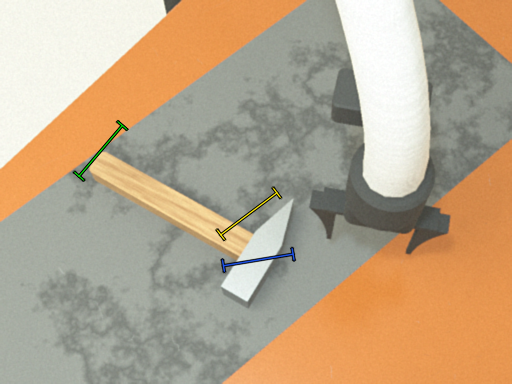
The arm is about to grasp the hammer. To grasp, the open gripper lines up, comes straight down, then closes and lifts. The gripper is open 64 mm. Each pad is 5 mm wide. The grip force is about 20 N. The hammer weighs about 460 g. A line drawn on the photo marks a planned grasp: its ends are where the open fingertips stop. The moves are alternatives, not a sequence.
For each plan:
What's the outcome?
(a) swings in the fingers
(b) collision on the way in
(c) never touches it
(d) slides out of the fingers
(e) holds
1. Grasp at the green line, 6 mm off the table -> c
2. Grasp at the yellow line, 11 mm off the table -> b
